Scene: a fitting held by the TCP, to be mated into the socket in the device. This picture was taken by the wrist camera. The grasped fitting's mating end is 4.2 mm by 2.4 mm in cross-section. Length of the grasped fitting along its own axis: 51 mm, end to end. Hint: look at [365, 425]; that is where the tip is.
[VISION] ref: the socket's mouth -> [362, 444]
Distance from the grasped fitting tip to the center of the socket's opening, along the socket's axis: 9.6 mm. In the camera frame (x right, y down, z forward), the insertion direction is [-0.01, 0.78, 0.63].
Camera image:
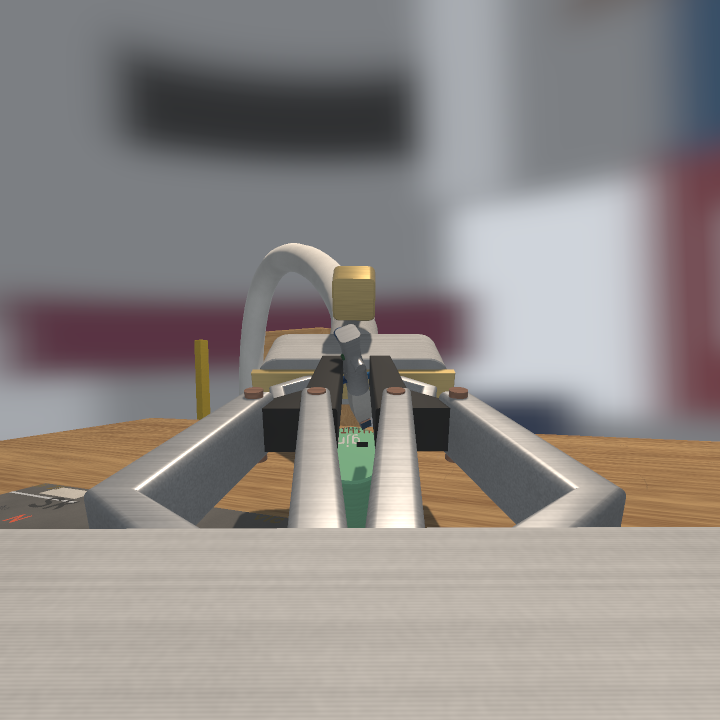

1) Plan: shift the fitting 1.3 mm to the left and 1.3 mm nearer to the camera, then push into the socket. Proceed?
Not yet. Tilt the fitting's back end 7 deg to the right and 9 deg further from the camera, pivoting on its tip. Turn it 24 deg clockwise, as seen from its back end. Then make that move, and guide it straight in.
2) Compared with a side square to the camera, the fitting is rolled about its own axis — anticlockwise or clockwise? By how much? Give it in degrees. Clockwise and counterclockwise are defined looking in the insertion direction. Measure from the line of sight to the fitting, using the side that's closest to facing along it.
Can't tell exactly from this view: somewhere between 4 deg clockwise and 26 deg anticlockwise. I'd look again from closer, or from another side.
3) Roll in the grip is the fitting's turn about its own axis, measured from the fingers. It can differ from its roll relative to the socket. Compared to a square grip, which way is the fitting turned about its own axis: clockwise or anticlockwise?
Anticlockwise
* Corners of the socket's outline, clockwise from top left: [356, 441], [367, 441], [367, 447], [356, 447]
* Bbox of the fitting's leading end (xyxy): [359, 421, 371, 430]
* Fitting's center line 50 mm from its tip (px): [348, 335]
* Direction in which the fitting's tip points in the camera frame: [0.12, 0.67, 0.74]
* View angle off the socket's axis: 40 deg
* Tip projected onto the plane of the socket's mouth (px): [365, 441]
